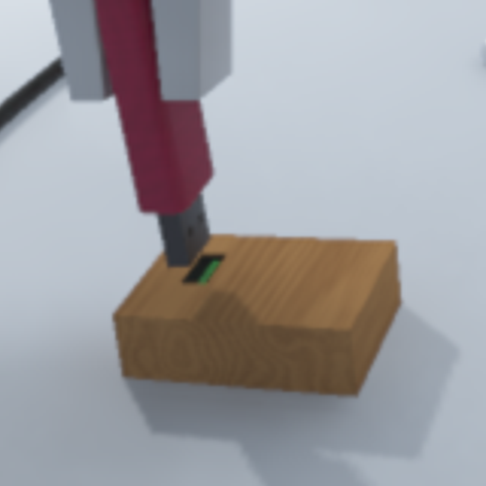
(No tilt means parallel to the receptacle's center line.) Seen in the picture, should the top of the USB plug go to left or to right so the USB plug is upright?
right

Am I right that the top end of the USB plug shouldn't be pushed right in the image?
No

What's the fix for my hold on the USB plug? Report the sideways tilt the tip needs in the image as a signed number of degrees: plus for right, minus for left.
-3°

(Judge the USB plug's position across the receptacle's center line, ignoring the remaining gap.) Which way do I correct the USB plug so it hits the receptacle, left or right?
right

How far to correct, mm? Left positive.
-2.2 mm

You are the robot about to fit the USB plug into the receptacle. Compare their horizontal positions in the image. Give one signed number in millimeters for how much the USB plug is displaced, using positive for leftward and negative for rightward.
+2.2 mm

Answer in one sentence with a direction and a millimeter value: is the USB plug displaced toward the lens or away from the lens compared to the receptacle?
It is displaced 6.1 mm toward the lens.

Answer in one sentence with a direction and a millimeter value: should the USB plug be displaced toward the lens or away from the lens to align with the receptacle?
It should be displaced 6.1 mm away from the lens.
